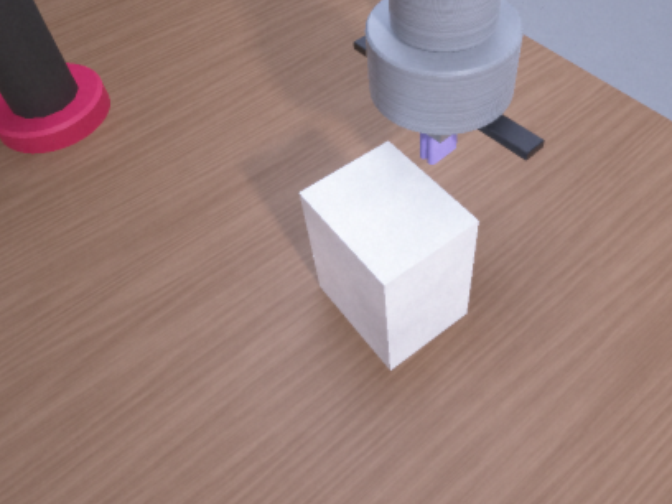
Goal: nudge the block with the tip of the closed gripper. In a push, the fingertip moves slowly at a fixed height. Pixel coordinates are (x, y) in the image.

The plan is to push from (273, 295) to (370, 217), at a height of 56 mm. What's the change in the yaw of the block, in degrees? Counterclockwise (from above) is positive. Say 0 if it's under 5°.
-25

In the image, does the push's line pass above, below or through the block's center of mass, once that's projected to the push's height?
Above it

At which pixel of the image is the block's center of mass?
(389, 257)

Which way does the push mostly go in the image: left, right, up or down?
right
